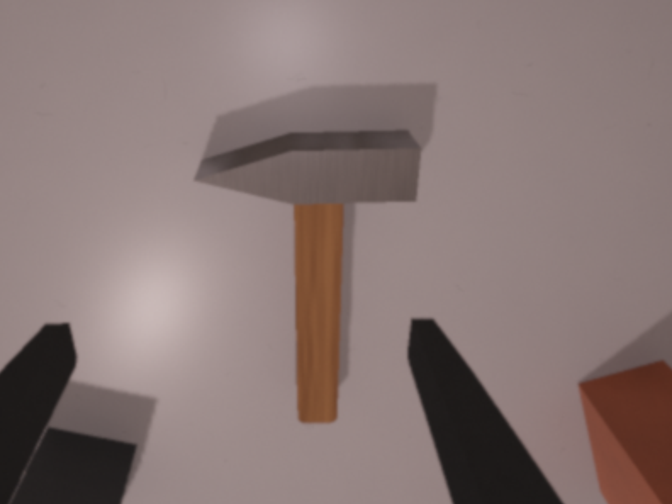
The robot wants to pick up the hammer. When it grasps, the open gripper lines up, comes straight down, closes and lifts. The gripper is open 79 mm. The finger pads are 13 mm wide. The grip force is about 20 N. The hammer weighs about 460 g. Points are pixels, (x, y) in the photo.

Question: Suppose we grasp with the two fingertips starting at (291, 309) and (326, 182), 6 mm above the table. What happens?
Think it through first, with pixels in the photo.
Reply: Way in: a finger hits the hammer at (341, 202).
Answer: A finger hits the hammer on the way in.
